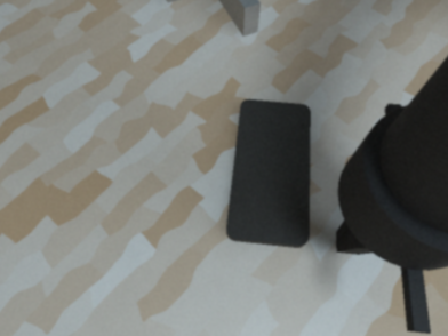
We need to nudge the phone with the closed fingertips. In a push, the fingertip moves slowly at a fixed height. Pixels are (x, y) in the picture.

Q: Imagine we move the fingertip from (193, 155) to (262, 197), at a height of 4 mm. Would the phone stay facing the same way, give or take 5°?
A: No.
